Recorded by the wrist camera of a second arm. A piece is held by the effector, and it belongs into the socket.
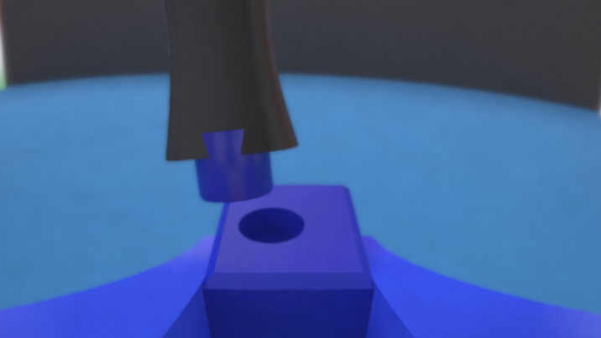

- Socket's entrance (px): [271, 224]
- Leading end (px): [236, 193]
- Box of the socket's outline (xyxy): [238, 207, 304, 243]
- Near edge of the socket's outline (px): [273, 243]
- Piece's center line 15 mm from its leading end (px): [223, 78]
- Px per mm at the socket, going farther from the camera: 3.4
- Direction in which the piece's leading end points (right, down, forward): [0.09, 0.95, 0.31]
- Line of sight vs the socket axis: 57°
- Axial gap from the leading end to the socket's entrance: 10 mm
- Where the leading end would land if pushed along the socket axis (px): [241, 254]
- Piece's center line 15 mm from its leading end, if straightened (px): [230, 81]
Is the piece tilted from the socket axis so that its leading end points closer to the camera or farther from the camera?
Closer
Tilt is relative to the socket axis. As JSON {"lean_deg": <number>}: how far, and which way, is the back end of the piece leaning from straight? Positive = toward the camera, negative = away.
{"lean_deg": -15}
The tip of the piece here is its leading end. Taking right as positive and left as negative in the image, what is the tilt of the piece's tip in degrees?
4°
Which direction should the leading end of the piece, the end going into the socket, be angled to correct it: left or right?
left
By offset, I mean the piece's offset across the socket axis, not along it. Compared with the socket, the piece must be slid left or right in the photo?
Right
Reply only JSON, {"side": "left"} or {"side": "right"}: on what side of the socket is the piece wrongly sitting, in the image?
{"side": "left"}
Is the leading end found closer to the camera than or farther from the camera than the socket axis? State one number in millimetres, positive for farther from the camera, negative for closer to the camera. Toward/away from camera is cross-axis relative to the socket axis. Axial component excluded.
-8
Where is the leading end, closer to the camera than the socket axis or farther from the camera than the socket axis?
Closer
